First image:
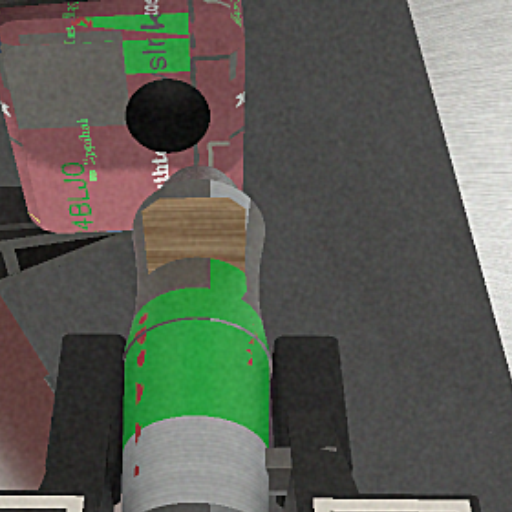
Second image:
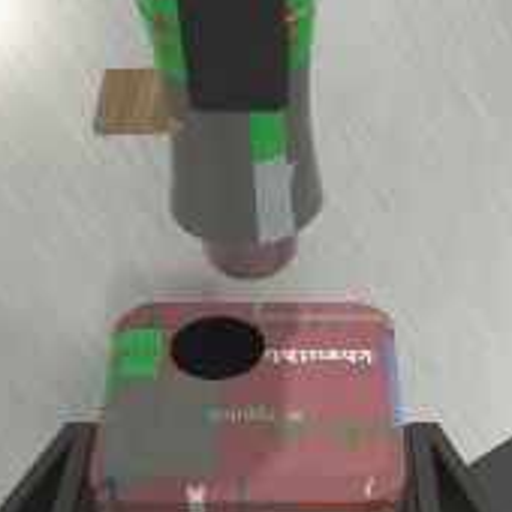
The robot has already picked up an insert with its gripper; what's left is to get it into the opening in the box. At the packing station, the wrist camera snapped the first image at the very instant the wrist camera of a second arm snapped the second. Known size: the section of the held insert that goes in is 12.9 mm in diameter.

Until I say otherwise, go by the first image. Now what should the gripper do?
Shift the insert 4.6 mm left and 4.8 mm towards the camera. Then push it straight in.
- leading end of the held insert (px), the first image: [199, 195]
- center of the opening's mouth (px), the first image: [167, 117]
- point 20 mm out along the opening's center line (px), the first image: [168, 204]
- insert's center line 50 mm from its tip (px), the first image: [195, 468]
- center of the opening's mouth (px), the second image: [217, 347]
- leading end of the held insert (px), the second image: [251, 253]
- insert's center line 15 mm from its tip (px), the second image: [242, 153]
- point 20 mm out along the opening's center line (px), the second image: [207, 225]
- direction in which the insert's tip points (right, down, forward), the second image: [0.03, 0.63, 0.77]
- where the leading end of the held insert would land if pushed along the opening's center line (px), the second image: [254, 326]
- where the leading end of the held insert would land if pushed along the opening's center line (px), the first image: [197, 143]
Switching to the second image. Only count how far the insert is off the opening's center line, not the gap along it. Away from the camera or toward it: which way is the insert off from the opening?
away
